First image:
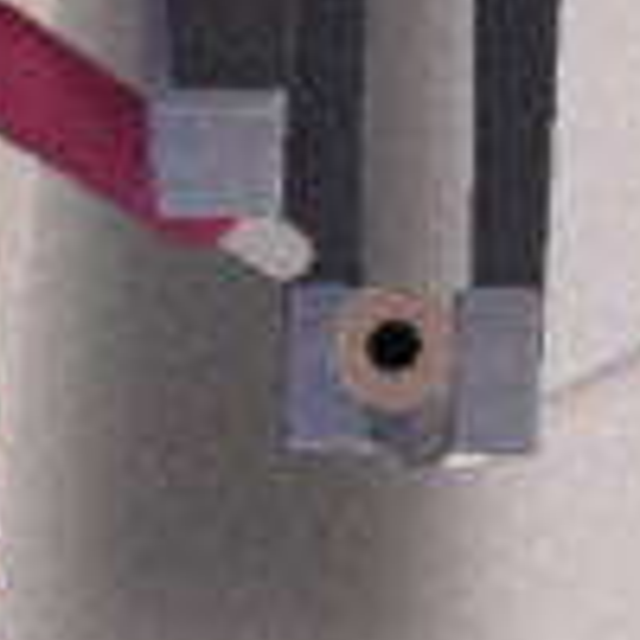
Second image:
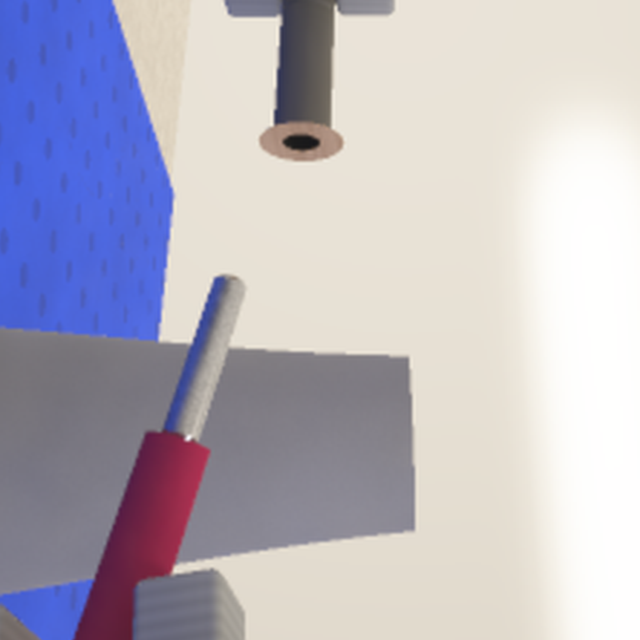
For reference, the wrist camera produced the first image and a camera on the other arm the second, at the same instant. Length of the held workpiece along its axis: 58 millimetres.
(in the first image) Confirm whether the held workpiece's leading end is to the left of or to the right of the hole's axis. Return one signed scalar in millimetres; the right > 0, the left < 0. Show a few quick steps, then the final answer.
Tip at (289, 255), hole at (393, 346)
Gap along the axis ≈ 18.7 mm
Pushed straight in, it lands at (314, 312)
Its miss has a component of 79.5 px to the left
Scale that way ≈ 11.89 px/mm
Offset = 79.5 / 11.89 = 6.7 mm
Answer: -6.7

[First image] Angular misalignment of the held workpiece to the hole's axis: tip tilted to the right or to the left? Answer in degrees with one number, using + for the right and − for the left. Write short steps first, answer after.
Tip at (289, 255)
30 mm back along its center line: (130, 152)
If it were straight, that would be at (238, 136)
The difference has a component of 109.5 px to the left
At about 15.1 px/mm, that's 109.5 / 15.1 = 7.3 mm
Its tail end leans asin(7.3 / 30) = 14° that way, so its tip points to the right
Answer: 14

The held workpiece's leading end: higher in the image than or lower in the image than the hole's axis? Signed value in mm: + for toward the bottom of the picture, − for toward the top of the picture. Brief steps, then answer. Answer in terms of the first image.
Tip at (289, 255), hole at (393, 346)
Gap along the axis ≈ 18.7 mm
Pushed straight in, it lands at (314, 312)
Its miss has a component of 35.1 px toward the top of the picture
Scale that way ≈ 11.65 px/mm
Offset = 35.1 / 11.65 = 3.0 mm
Answer: -3.0

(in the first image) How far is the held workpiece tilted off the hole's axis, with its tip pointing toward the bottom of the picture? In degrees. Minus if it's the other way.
-1
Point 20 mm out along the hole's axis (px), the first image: (375, 287)
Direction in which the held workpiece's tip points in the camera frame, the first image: [0.35, 0.27, 0.90]
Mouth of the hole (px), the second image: (301, 142)
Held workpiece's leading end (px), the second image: (232, 278)
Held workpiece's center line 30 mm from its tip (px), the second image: (136, 567)
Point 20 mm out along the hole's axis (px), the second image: (293, 298)
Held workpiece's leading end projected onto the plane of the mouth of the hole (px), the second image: (244, 132)
